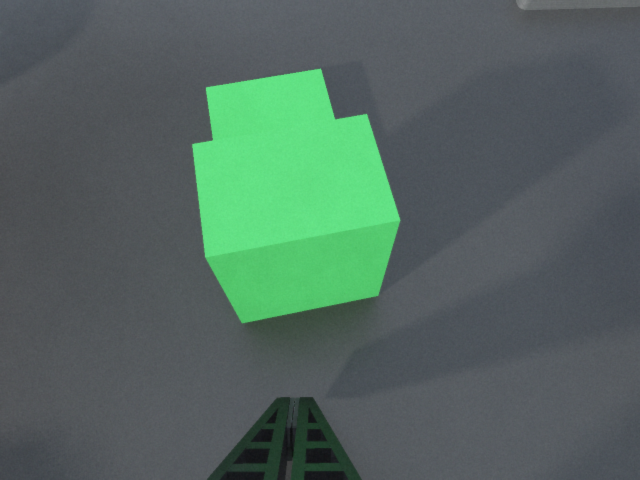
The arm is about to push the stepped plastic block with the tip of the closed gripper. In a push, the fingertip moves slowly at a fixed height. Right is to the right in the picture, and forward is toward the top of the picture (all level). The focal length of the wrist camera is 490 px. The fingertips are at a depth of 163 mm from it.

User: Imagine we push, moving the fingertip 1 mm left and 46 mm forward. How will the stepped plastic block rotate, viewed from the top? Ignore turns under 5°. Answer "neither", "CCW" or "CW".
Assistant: neither

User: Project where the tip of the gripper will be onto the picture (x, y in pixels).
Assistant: [294, 283]

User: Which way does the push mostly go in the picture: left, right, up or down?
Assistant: up
